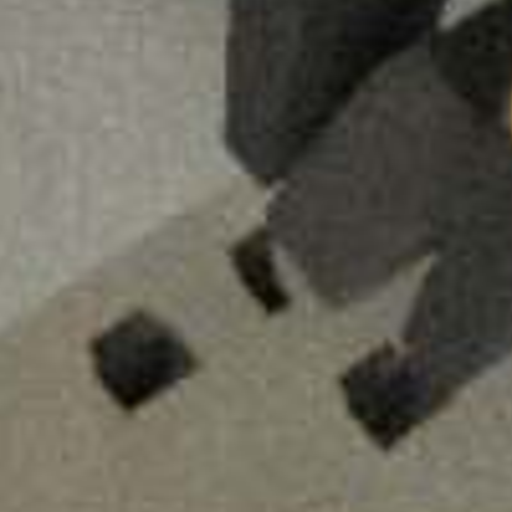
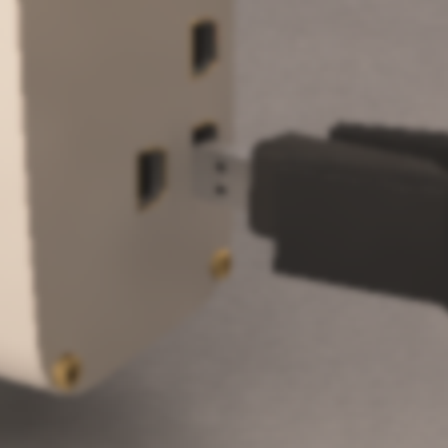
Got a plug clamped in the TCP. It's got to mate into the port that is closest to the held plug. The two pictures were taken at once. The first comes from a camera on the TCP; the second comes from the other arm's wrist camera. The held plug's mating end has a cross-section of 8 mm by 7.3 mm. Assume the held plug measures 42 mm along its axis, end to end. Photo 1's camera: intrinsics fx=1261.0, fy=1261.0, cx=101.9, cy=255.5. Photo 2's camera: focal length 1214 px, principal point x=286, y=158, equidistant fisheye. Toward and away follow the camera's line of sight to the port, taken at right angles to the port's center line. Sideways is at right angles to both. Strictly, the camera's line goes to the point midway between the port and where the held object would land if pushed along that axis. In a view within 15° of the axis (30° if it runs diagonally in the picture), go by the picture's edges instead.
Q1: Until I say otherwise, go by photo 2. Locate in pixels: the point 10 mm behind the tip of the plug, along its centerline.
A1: x=259, y=179
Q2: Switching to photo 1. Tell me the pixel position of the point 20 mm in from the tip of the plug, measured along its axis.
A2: x=395, y=188
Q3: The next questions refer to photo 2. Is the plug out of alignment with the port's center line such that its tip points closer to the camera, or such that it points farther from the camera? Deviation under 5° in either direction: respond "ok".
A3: farther
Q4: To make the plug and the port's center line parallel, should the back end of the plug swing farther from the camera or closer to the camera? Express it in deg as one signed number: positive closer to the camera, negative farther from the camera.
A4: -10
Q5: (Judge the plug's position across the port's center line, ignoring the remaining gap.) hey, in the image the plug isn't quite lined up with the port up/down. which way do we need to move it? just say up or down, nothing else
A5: up
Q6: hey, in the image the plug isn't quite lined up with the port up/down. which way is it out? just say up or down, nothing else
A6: down
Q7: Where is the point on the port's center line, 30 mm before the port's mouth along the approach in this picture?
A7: x=386, y=177
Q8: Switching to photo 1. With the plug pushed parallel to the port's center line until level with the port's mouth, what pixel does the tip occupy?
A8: x=312, y=274
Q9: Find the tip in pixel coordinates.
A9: x=316, y=265
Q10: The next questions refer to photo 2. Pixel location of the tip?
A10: x=207, y=166
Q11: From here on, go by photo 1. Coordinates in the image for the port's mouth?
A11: x=278, y=262
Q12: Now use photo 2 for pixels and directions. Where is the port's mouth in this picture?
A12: x=205, y=148
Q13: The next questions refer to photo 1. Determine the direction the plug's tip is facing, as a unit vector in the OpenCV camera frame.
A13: [-0.14, 0.30, 0.94]
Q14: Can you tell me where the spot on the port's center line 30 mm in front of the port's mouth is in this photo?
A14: x=344, y=80
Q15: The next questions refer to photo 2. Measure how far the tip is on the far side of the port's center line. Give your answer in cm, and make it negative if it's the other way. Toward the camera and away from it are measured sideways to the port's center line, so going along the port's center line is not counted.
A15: -0.2
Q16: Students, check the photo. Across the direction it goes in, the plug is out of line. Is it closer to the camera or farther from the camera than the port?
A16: Closer
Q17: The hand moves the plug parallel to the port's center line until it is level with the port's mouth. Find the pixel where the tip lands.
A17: x=196, y=164
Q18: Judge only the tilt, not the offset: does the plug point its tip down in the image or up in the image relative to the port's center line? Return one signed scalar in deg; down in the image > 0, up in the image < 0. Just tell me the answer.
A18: -4
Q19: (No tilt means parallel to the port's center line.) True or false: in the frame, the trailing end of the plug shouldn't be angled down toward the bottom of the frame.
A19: True
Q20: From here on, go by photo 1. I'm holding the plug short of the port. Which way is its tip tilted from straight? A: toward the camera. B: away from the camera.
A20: B
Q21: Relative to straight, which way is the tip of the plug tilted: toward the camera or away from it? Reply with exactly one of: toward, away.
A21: away
